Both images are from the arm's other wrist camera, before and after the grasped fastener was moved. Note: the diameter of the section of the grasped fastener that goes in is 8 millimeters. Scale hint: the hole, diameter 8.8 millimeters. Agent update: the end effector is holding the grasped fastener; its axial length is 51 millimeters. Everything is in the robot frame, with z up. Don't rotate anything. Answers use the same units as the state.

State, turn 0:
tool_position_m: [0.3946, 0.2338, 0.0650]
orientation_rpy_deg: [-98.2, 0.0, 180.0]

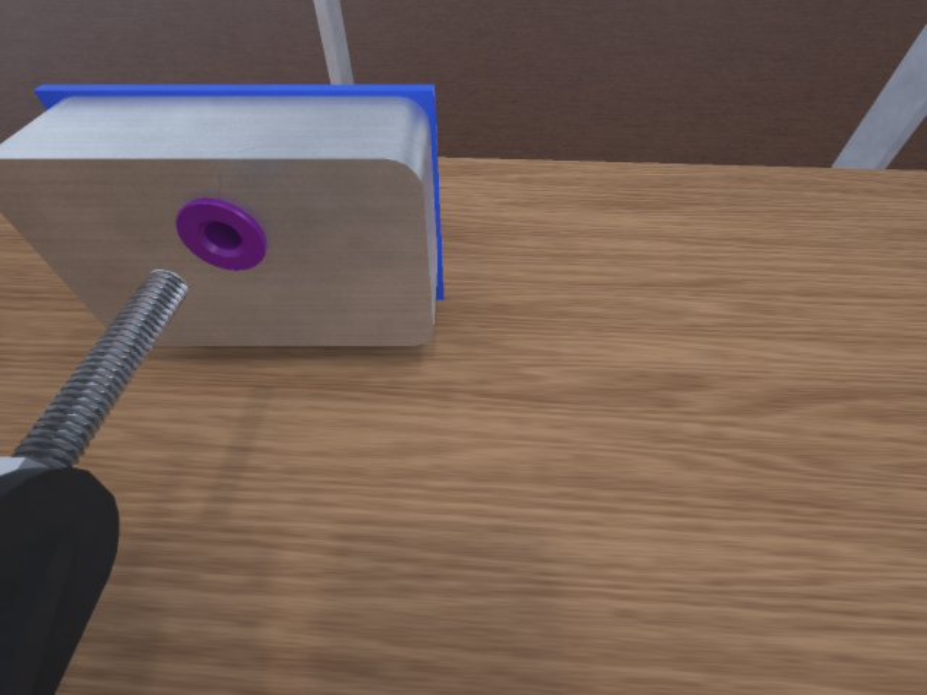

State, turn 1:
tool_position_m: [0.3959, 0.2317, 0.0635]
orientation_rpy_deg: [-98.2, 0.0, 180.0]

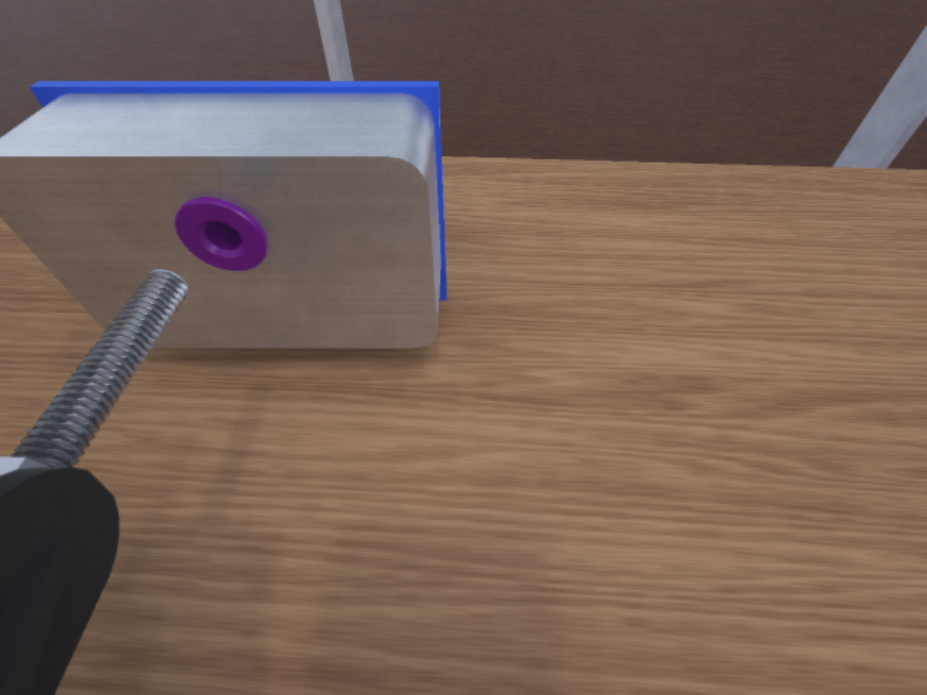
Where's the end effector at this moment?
[0.3959, 0.2317, 0.0635]

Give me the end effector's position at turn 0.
[0.3946, 0.2338, 0.0650]
